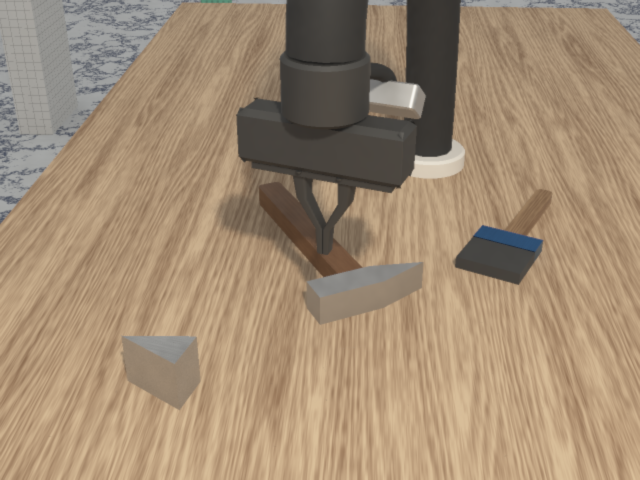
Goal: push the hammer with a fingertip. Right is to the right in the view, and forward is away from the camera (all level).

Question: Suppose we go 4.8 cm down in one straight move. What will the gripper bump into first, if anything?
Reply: The hammer
